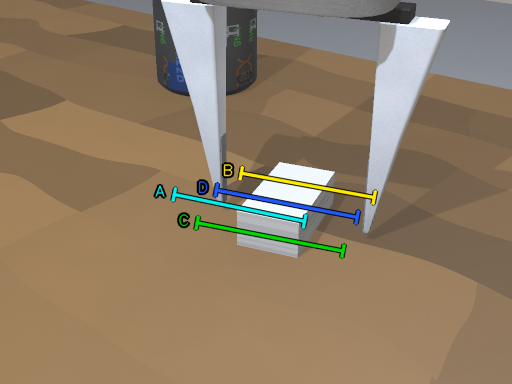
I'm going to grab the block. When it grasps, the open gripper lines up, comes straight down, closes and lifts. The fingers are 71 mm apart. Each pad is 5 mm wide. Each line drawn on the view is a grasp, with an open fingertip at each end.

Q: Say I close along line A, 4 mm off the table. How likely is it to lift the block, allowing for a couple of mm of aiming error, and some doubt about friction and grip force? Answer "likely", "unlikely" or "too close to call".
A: unlikely
